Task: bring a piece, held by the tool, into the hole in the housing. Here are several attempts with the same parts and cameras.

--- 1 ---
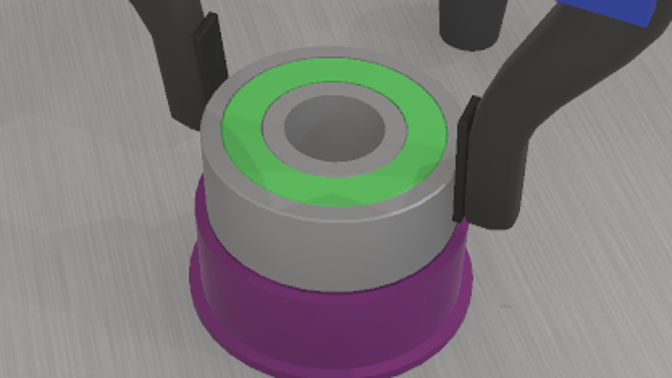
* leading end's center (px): (333, 199)
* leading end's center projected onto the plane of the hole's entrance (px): (333, 201)
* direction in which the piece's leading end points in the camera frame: [-0.05, 0.58, 0.82]
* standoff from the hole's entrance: 0.5 mm

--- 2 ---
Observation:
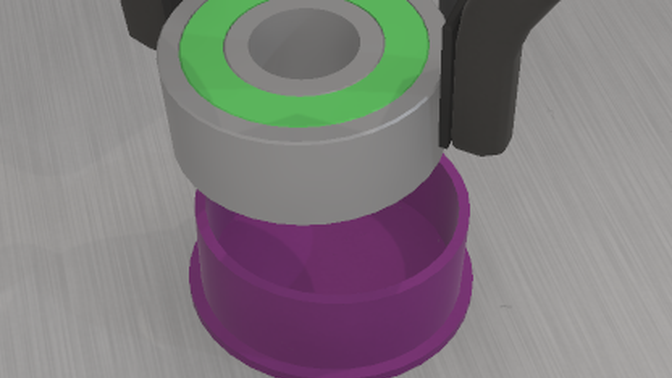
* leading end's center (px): (310, 126)
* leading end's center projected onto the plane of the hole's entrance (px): (310, 220)
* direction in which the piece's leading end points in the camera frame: [0.00, 0.56, 0.83]
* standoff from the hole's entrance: 17.7 mm

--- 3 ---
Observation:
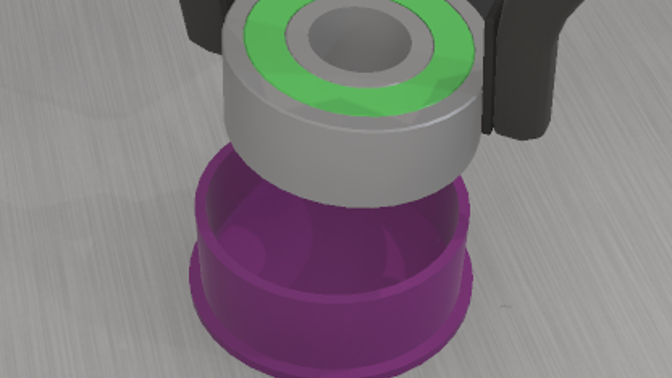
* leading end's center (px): (353, 116)
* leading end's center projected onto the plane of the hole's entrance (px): (351, 171)
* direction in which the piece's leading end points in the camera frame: [-0.09, 0.56, 0.82]
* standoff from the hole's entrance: 10.7 mm

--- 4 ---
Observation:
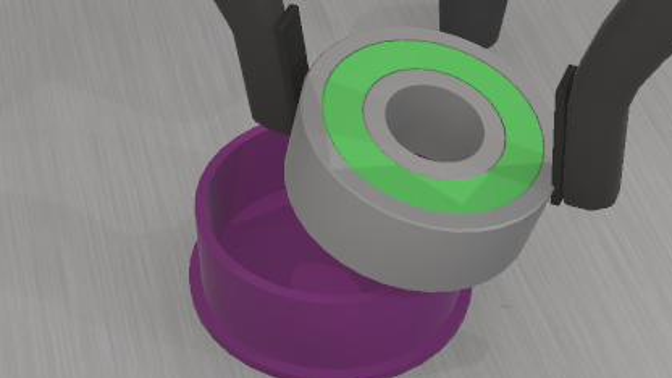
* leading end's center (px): (410, 188)
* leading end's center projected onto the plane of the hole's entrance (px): (408, 209)
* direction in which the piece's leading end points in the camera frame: [-0.24, 0.48, 0.84]
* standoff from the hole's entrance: 4.2 mm

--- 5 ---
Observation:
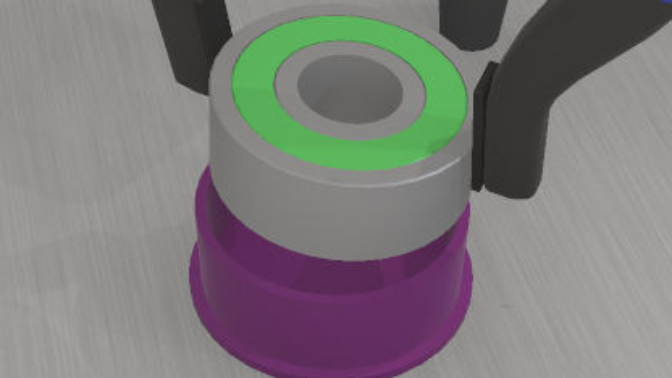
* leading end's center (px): (342, 164)
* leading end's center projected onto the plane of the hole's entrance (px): (340, 211)
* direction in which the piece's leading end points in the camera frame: [-0.11, 0.57, 0.82]
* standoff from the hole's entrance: 9.1 mm

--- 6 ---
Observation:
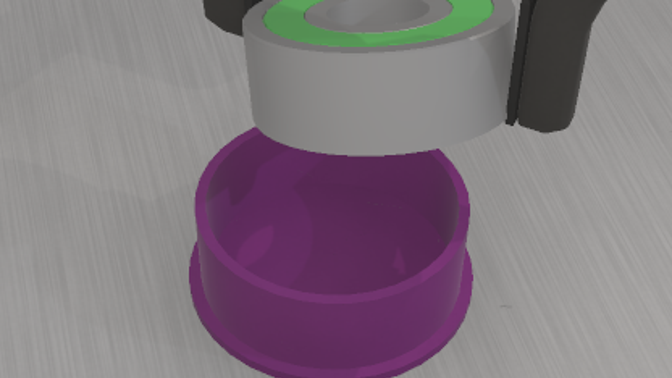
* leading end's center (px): (383, 105)
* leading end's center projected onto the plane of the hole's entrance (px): (378, 176)
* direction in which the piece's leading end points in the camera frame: [0.05, 0.81, 0.58]
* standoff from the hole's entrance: 13.4 mm

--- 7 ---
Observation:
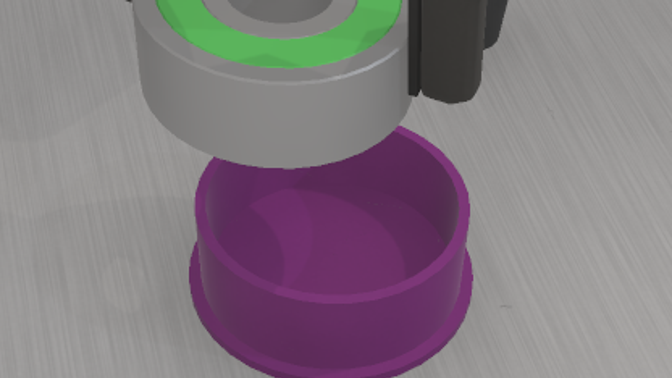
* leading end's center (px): (278, 75)
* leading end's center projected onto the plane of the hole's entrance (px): (281, 184)
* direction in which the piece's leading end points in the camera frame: [-0.08, 0.57, 0.82]
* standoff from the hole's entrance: 20.2 mm

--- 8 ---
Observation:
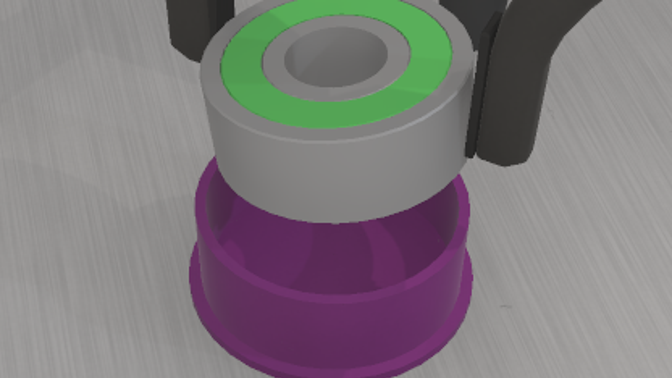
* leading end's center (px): (343, 137)
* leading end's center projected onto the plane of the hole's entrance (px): (342, 185)
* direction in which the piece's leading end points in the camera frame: [0.06, 0.62, 0.78]
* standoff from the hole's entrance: 9.4 mm
